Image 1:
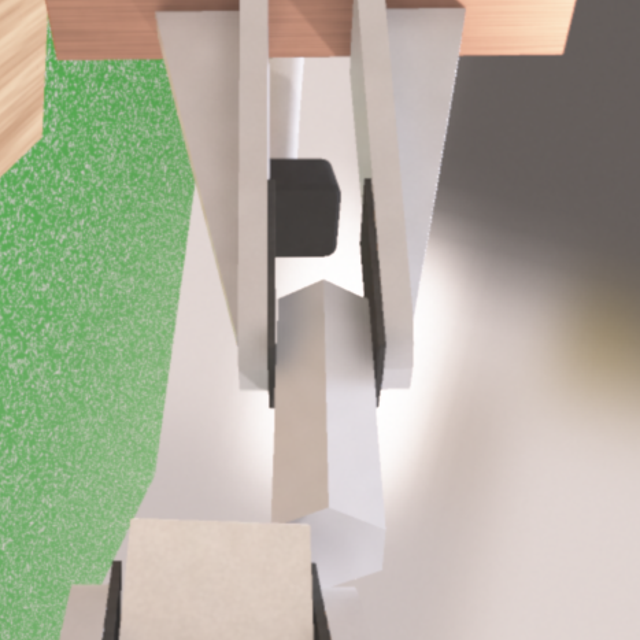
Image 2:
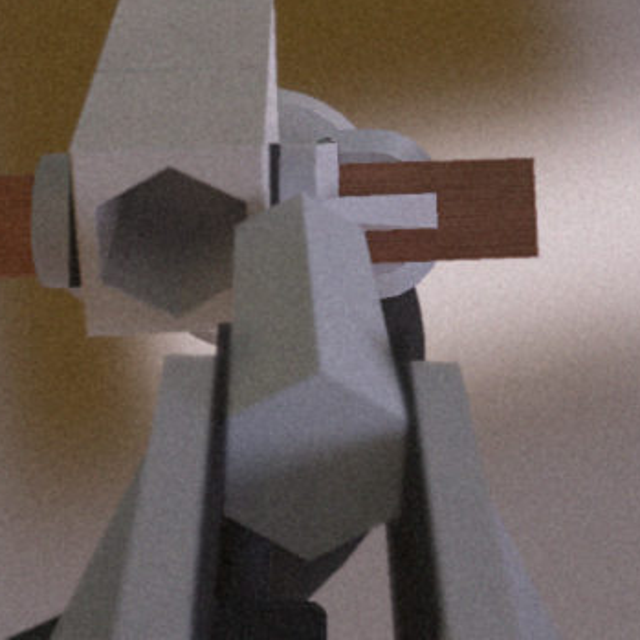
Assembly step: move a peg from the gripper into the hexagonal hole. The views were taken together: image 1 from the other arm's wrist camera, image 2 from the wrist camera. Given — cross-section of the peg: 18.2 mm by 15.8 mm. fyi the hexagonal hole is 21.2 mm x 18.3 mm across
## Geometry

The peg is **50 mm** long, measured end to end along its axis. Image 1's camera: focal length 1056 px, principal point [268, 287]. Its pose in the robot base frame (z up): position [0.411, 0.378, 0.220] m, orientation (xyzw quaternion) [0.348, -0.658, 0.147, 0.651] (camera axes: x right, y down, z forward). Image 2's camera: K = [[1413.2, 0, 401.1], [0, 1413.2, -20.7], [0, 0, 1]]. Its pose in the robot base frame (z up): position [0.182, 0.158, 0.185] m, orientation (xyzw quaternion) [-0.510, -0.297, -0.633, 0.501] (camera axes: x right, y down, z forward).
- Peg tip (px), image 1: [327, 549]
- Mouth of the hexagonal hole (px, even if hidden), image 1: [217, 565]
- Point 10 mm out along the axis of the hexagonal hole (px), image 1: [219, 501]
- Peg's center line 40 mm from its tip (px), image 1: [323, 356]
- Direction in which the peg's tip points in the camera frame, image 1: [-0.03, 0.63, -0.78]
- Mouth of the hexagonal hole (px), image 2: [173, 243]
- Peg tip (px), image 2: [297, 262]
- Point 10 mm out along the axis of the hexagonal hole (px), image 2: [166, 288]
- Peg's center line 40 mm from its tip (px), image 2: [310, 415]
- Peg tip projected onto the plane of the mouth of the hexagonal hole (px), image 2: [297, 254]
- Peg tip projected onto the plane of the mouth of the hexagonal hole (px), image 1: [327, 561]
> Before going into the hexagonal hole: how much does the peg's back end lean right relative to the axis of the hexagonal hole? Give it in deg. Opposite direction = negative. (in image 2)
1
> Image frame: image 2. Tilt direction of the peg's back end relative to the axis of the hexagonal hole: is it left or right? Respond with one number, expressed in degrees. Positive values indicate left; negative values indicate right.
-1
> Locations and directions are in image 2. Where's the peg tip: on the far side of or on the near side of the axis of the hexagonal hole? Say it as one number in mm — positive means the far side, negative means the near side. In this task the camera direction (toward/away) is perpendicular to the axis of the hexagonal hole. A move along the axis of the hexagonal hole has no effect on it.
0
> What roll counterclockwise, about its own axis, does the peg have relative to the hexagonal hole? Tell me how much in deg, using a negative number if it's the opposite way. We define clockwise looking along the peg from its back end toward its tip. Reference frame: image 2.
-5
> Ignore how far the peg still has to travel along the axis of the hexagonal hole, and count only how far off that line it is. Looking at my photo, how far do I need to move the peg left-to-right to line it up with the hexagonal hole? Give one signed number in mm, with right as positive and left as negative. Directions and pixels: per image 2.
-15 mm
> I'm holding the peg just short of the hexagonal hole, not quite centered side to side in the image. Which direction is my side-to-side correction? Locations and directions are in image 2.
Leftward.
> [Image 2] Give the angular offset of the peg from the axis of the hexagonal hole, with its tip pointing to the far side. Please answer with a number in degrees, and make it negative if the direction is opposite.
11
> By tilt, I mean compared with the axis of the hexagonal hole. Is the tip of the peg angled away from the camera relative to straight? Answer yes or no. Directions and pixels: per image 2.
yes
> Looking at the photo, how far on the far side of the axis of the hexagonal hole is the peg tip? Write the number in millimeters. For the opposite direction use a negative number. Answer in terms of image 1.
-1
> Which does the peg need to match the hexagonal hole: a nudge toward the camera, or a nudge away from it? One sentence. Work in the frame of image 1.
It needs a nudge away from the camera.
